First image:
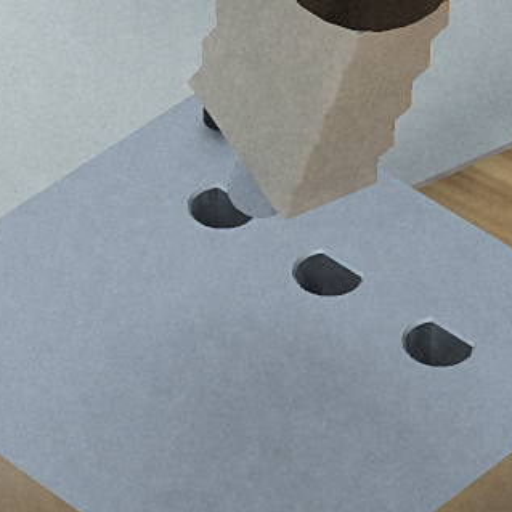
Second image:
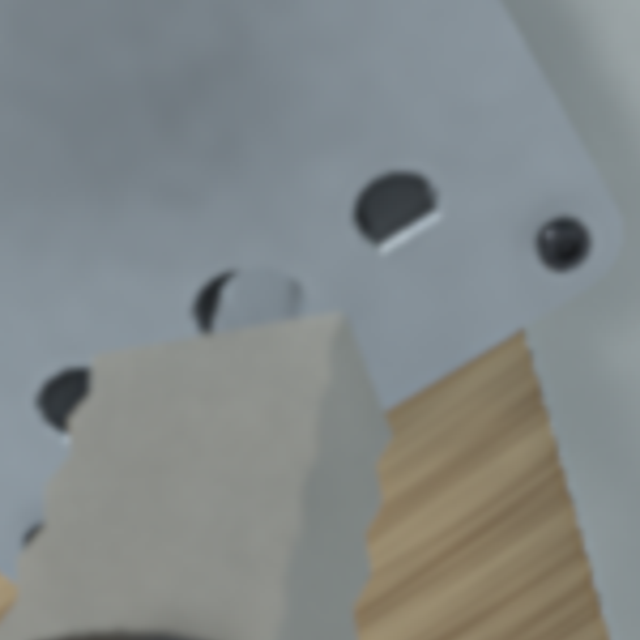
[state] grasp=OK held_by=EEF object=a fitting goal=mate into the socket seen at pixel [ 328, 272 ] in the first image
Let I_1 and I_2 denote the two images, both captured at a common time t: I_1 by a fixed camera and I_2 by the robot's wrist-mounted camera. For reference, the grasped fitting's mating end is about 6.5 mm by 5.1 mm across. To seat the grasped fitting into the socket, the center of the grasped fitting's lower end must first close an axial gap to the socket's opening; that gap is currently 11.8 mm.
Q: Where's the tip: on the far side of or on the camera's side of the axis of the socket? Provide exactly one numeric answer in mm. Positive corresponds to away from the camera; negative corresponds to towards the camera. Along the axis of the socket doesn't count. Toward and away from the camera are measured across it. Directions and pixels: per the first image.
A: -1

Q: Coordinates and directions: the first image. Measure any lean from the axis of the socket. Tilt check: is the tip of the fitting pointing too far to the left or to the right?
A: left

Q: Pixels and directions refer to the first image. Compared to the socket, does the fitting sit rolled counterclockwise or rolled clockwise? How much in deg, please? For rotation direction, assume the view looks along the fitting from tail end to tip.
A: 12 degrees clockwise

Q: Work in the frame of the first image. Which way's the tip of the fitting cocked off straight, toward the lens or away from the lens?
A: Away
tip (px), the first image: (257, 192)
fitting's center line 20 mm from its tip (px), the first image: (304, 75)
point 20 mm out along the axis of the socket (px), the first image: (333, 121)
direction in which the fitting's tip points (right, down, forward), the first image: [-0.19, 0.47, 0.86]
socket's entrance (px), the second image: (236, 311)
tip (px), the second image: (266, 301)
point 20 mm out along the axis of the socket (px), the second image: (272, 450)
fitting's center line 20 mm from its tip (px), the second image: (217, 493)
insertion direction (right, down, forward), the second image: [-0.03, -0.40, 0.92]
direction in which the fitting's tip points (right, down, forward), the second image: [0.26, -0.53, 0.81]
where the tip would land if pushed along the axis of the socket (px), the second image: (244, 228)
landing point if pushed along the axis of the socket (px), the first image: (256, 280)

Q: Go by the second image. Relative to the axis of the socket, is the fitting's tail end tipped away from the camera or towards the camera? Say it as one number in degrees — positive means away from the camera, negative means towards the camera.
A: 5

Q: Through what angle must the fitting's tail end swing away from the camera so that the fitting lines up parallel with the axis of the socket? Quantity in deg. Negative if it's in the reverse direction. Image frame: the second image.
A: -5
